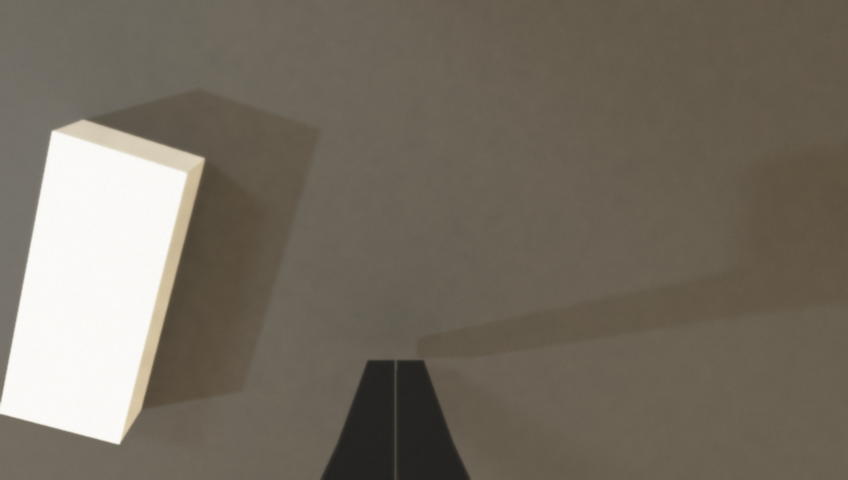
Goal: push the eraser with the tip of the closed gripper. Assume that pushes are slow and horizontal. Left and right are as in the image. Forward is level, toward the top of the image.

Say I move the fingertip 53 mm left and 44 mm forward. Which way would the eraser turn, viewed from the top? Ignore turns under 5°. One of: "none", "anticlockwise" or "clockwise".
anticlockwise
